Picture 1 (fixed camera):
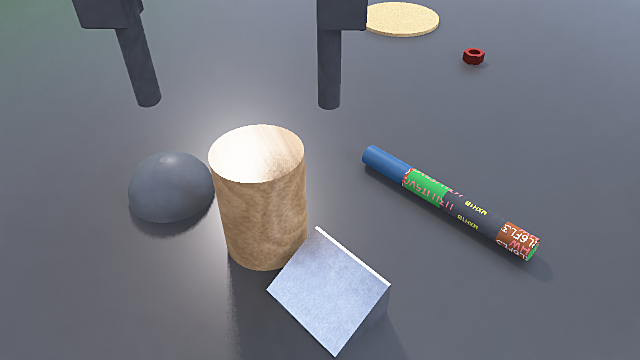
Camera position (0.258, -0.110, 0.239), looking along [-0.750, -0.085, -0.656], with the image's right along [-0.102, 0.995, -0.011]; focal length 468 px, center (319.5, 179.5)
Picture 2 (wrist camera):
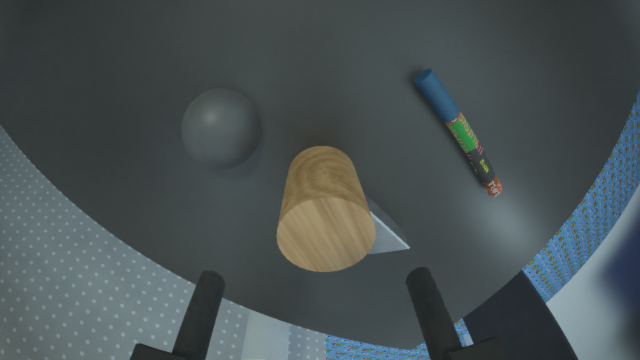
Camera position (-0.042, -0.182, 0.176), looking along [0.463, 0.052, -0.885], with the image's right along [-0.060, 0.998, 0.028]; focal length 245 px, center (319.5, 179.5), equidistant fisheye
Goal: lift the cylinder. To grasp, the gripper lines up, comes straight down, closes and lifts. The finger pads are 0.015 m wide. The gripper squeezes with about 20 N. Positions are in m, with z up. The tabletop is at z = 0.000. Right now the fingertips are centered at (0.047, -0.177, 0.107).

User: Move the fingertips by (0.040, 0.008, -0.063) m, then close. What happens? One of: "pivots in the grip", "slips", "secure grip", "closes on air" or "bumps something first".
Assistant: closes on air

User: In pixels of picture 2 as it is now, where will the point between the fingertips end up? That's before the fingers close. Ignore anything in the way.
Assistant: (322, 250)
